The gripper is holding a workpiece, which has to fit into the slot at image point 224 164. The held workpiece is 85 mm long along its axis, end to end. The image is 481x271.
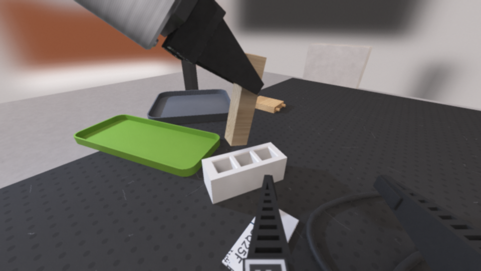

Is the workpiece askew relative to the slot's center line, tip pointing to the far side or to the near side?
Near side
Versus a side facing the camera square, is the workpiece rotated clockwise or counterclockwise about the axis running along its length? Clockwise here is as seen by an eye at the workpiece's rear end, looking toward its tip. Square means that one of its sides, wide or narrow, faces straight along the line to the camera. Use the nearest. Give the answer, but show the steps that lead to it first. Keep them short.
Across its tip, its midline runs from (227, 141) to (242, 140)
Square to the camera, that would run from (227, 139) to (243, 142)
So it's rolled about 29° counterclockwise
Final answer: Counterclockwise
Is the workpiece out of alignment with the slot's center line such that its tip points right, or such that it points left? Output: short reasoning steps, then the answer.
Tip at (235, 141)
50 mm back along its center line: (244, 94)
If it were straight, that would be at (235, 94)
The difference has a component of 9.4 px right
At about 1.08 px/mm, that's 9.4 / 1.08 = 8.7 mm
Its rear end leans asin(8.7 / 50) = 10° that way, so its tip points left
Final answer: Left
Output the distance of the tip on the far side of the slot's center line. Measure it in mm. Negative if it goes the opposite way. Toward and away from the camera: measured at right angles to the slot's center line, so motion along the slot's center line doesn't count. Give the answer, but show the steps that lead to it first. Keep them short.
Tip at (235, 141), slot at (224, 164)
Gap along the axis ≈ 27.3 mm
Pushed straight in, it lands at (235, 161)
Its miss has a component of 2.5 px to the far side
Scale that way ≈ 0.57 px/mm
Offset = 2.5 / 0.57 = 4.4 mm
Final answer: +4.4
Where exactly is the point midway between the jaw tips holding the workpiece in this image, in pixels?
(252, 86)
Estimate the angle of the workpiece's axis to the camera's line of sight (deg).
62
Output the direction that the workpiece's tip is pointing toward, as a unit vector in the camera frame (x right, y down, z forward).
[-0.18, 0.88, 0.44]
